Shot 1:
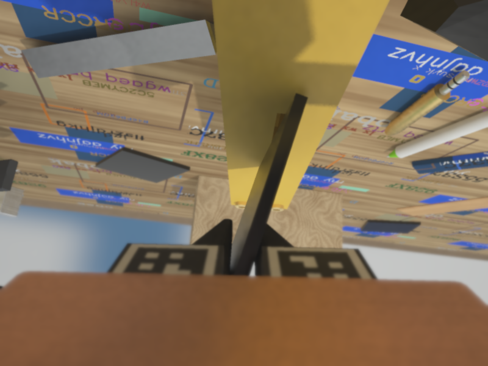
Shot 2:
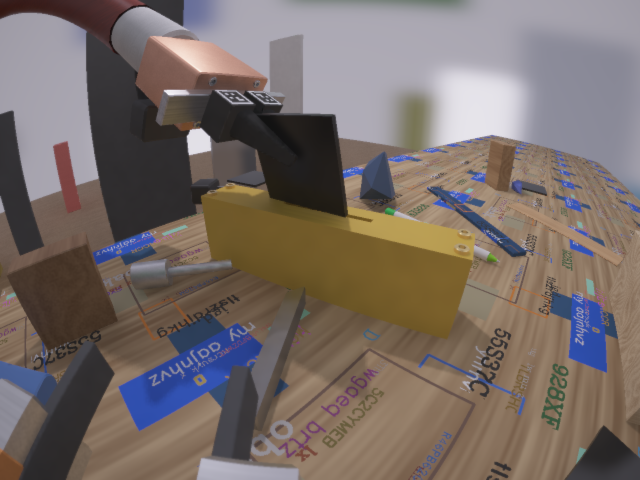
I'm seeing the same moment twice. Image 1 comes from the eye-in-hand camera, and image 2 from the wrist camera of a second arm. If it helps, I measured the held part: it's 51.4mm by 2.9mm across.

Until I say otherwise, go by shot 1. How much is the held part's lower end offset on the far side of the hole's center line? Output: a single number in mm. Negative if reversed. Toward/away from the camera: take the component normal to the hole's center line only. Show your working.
Shot 1: leading end at (278,139), hole at (275,151)
Shot 2: leading end at (305,205), hole at (324,210)
Let g be the gap along the axis, d the offset away from shot 1's camera, and s the offset to the right in shot 1
s ≈ 0.6 mm
In shot 1 it looks -3.5 mm out along the axis: 0.93 g + 0.36 d = -3.5
In shot 2 it looks -10.2 mm across the axis (right is positive): 0.91 d + 0.42 s = -10.2
Solving: g = 0.7 mm, d = -11.5 mm
Answer: -11.5
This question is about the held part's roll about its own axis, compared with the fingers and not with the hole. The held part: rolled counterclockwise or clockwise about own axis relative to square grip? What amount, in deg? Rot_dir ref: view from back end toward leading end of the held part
clockwise, 7°
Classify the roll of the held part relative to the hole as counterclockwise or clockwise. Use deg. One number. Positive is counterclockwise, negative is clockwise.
-7
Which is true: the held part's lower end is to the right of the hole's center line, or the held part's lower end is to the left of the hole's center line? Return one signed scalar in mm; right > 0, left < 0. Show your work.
Leading end at (278,139), hole at (275,151)
Gap along the axis ≈ 0.7 mm
Pushed straight in, it lands at (278,136)
Its miss has a component of 2.0 px right
Scale that way ≈ 3.39 px/mm
Offset = 2.0 / 3.39 = 0.6 mm
Answer: +0.6
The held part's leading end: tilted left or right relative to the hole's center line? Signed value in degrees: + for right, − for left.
+14
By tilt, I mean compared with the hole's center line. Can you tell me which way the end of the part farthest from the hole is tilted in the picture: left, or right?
Left
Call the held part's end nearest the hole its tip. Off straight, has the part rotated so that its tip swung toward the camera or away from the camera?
Away from the camera
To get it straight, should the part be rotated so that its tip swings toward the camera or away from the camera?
Toward the camera
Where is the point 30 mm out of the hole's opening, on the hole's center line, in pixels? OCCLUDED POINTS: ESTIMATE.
(270,248)
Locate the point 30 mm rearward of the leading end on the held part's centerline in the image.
(244,239)
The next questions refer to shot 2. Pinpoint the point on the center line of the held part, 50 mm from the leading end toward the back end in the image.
(286,115)
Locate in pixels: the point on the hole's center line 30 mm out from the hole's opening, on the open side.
(325,153)
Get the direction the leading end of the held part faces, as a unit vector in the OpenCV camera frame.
[0.14, 0.79, 0.59]
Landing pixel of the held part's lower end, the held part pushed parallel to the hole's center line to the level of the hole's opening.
(305,206)
